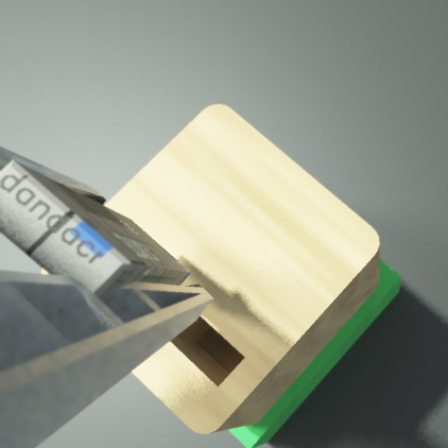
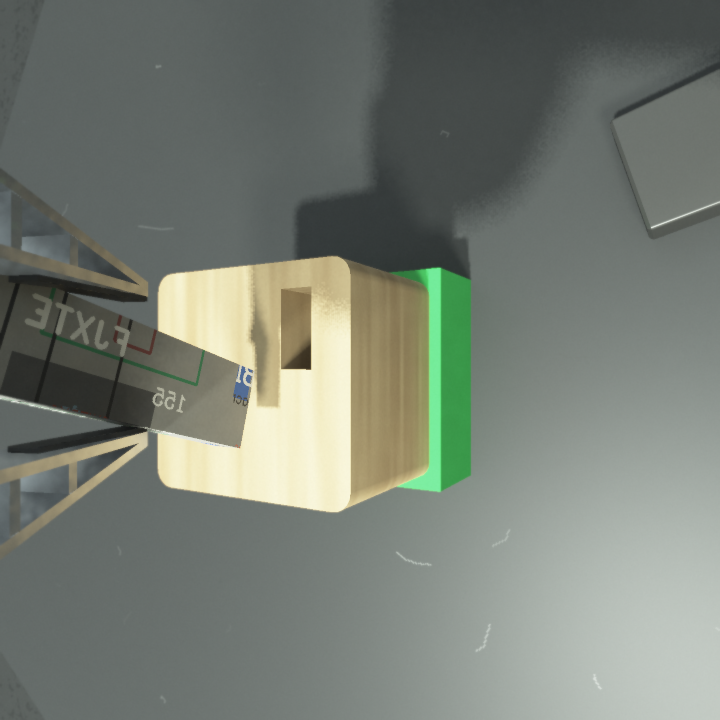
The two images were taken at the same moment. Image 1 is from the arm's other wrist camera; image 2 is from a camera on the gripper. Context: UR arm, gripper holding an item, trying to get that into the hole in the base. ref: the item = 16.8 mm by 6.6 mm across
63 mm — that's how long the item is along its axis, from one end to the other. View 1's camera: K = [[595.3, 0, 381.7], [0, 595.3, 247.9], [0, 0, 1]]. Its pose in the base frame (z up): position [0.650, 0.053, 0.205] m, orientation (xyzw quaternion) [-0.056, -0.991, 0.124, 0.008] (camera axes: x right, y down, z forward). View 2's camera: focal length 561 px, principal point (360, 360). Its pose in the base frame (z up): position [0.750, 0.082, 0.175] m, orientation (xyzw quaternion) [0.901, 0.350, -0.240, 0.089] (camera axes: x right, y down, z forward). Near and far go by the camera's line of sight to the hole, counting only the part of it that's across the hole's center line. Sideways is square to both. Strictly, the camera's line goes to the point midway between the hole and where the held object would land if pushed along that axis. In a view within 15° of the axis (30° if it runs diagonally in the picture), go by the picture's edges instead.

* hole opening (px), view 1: (201, 344)
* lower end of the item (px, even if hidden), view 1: (150, 257)
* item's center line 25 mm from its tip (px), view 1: (124, 251)
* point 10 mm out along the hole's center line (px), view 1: (187, 339)
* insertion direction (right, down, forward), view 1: [0.00, 0.25, 0.97]
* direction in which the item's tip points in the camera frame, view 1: [-0.20, 0.06, 0.98]
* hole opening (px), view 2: (296, 328)
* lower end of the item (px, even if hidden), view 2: (237, 409)
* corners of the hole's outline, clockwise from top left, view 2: (281, 288), (311, 286), (311, 369), (281, 369)
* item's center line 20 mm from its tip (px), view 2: (167, 387)
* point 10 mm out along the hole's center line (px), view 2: (268, 326)
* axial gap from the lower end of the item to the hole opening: 11 mm
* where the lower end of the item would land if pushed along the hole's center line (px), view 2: (271, 405)
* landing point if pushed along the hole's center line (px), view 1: (169, 269)
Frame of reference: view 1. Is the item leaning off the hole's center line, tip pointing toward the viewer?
no
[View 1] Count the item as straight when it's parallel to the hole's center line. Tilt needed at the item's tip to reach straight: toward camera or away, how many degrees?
Toward, 15°
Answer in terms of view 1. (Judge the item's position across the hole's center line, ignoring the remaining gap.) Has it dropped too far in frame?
No
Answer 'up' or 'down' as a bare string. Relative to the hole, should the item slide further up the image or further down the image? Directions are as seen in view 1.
down
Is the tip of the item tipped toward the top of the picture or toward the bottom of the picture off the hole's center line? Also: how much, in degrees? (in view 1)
up, 5°
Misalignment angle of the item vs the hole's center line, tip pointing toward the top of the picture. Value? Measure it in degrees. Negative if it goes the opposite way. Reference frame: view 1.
5
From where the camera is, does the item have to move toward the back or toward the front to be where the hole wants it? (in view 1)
front
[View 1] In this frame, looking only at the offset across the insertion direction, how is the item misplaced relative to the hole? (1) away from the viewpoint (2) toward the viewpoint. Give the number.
1
